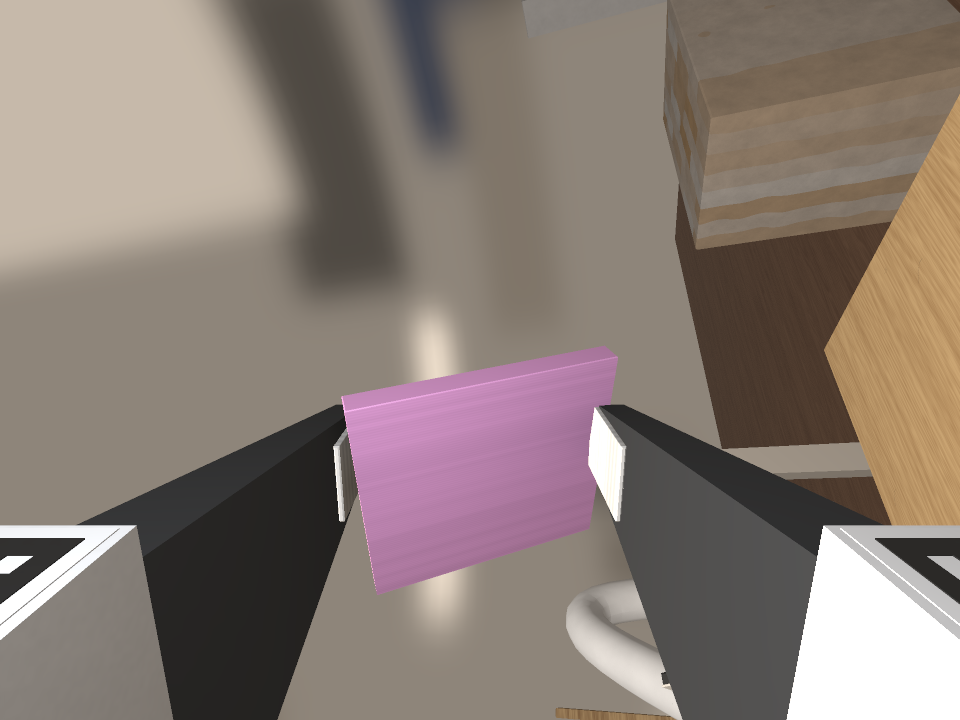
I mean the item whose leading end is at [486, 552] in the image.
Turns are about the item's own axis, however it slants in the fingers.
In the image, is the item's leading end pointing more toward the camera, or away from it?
away

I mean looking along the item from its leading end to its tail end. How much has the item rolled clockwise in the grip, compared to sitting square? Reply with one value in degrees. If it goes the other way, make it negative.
20
